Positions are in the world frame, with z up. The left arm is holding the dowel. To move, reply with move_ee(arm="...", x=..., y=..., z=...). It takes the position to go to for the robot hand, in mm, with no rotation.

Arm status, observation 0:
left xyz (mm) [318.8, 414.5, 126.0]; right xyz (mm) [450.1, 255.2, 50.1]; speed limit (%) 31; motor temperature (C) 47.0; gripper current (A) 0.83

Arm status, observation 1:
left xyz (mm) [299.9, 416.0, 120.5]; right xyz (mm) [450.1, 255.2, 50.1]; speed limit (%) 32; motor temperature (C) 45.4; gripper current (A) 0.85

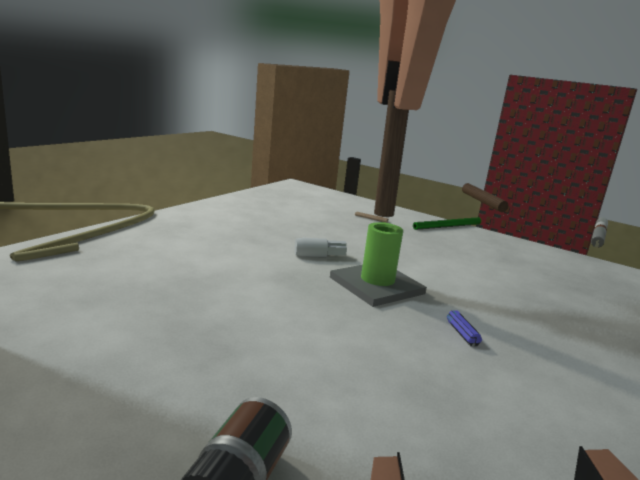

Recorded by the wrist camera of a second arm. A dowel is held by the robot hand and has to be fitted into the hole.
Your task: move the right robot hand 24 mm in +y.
move_ee(arm="right", x=450.1, y=279.2, z=50.1)

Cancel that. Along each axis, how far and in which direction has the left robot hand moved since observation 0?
[-18.9, 1.5, -5.5]
